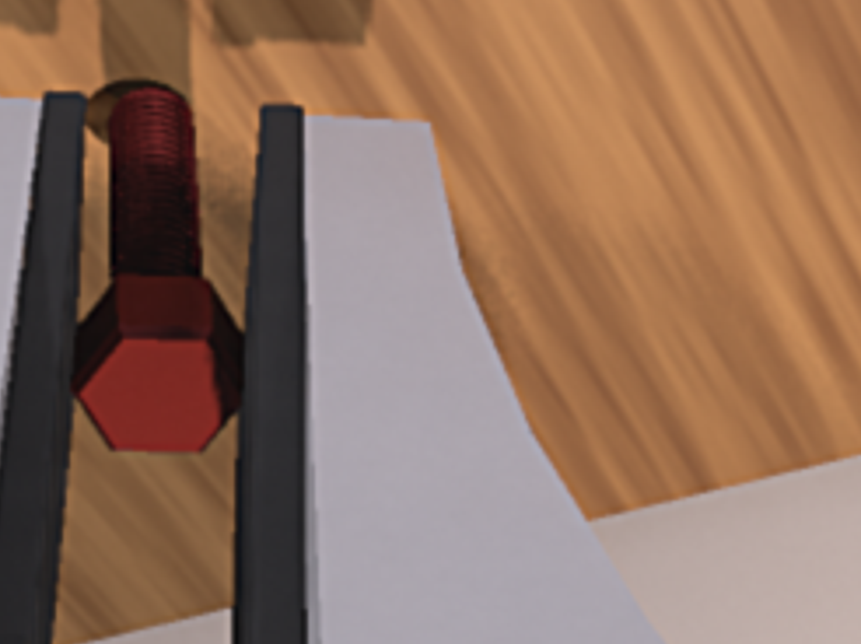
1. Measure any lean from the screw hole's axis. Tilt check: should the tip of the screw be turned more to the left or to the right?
right
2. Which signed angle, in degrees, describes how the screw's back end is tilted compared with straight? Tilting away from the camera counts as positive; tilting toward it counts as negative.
-14°
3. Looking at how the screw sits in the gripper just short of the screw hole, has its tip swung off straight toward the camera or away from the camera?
Its tip has swung 14° away from the camera.
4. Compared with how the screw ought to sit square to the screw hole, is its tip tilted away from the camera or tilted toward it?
Away from the camera
